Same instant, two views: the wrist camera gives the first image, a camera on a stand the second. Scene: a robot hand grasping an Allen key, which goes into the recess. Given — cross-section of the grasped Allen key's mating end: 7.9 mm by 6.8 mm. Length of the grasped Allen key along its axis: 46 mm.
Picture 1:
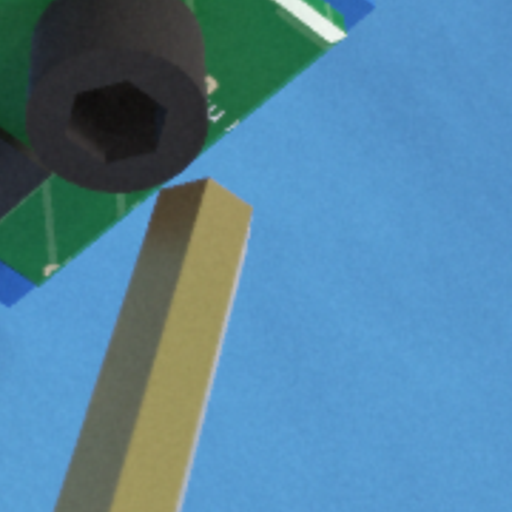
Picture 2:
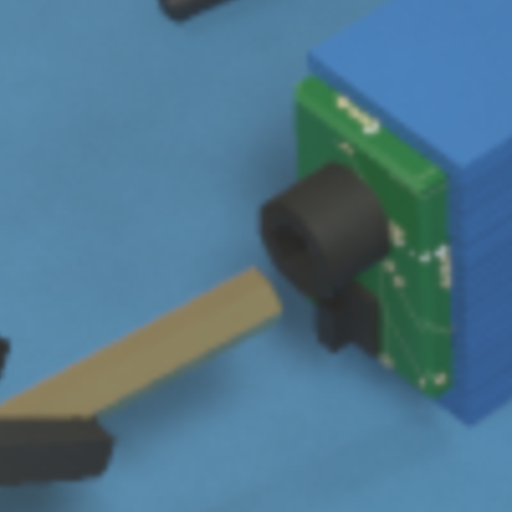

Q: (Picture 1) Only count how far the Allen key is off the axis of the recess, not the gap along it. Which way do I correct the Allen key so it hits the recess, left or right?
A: left

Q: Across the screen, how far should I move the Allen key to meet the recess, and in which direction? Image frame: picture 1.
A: 6.5 mm to the left

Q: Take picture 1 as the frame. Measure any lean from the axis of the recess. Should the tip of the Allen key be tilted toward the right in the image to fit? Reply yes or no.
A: no

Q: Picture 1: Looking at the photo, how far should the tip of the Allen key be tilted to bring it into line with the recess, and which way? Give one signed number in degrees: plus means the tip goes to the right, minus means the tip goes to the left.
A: -12°

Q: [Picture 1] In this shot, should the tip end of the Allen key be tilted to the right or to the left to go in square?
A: It should be tilted to the left.

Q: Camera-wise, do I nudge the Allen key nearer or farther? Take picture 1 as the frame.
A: nearer

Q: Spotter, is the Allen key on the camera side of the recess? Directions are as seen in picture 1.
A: No

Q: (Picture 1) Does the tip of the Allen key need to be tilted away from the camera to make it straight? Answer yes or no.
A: no

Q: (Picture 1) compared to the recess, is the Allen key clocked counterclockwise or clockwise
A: counterclockwise
